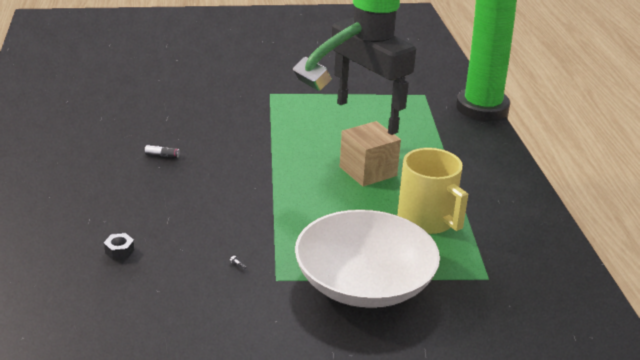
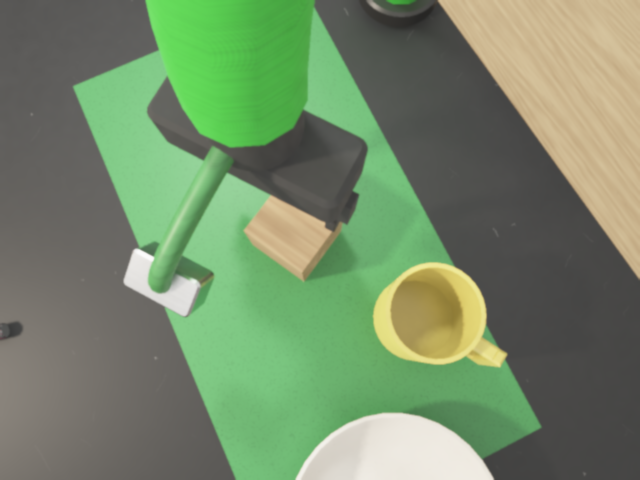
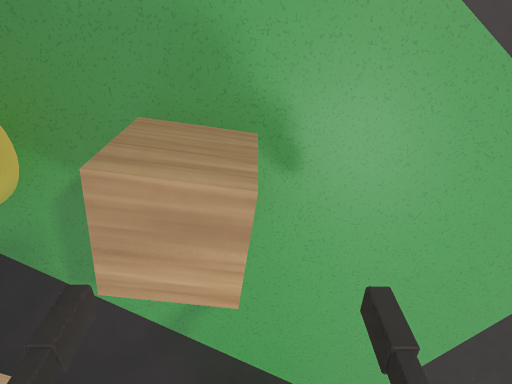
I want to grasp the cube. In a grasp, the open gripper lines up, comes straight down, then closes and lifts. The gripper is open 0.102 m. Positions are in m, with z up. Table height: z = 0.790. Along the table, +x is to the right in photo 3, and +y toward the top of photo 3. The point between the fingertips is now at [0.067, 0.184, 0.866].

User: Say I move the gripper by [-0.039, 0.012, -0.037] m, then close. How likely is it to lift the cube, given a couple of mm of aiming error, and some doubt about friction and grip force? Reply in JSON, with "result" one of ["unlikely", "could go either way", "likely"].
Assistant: {"result": "likely"}
